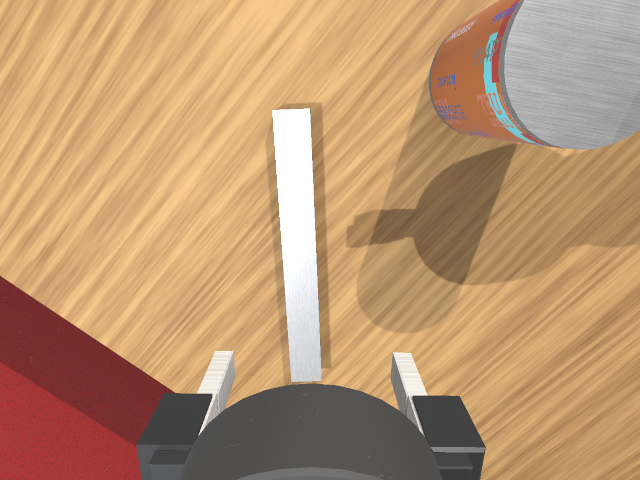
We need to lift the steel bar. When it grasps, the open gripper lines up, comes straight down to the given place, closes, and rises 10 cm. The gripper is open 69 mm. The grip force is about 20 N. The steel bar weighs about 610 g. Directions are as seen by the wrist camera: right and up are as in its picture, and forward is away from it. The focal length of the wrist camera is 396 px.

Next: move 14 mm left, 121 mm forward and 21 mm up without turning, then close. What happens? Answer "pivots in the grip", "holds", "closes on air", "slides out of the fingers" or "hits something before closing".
holds

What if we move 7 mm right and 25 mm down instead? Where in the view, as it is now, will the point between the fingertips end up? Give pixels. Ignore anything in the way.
(328, 421)

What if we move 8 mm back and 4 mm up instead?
(312, 360)
